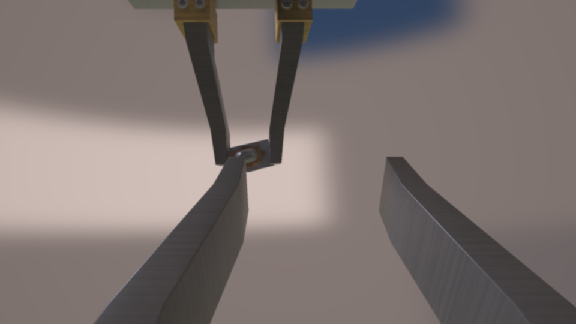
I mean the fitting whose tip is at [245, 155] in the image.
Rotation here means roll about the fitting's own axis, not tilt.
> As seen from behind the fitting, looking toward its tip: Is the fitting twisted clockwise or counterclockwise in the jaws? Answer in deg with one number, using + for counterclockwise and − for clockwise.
-12
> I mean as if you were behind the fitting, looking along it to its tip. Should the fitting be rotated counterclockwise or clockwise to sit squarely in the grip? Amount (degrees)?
counterclockwise, 12°
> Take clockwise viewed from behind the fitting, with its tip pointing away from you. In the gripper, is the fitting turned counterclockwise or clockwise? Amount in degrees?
clockwise, 12°
